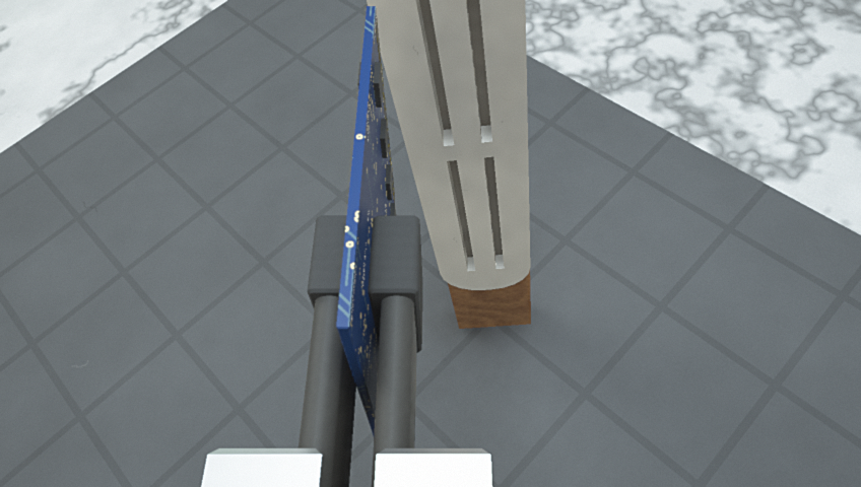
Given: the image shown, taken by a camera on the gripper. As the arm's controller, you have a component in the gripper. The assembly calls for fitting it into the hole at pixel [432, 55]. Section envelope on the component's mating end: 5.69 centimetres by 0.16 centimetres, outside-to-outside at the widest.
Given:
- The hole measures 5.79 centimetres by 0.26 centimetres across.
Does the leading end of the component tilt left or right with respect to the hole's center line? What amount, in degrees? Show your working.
Leading end at (383, 117)
50 mm back along its center line: (369, 331)
If it were straight, that would be at (373, 331)
The difference has a component of 3.5 px left
At about 5.78 px/mm, that's 3.5 / 5.78 = 0.6 mm
Its rear end leans asin(0.6 / 50) = 1° that way, so its leading end points right
Answer: right, 1°

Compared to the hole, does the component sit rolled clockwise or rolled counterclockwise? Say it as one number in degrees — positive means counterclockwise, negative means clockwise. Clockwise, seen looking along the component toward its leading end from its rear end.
-8

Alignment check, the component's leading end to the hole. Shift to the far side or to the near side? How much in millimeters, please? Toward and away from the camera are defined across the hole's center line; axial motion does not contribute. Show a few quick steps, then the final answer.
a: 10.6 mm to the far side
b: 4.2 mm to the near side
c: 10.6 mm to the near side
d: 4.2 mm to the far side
Leading end at (383, 117), hole at (432, 55)
Gap along the axis ≈ 8.2 mm
Pushed straight in, it lands at (384, 90)
Its miss has a component of 37.1 px to the far side
Scale that way ≈ 3.51 px/mm
Offset = 37.1 / 3.51 = 10.6 mm
Answer: c

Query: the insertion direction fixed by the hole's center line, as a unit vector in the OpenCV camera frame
[-0.01, -0.85, 0.53]

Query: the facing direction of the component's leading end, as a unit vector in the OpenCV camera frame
[0.00, -0.85, 0.53]

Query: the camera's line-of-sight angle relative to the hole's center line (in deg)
41°

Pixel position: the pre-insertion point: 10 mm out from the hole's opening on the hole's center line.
(432, 89)
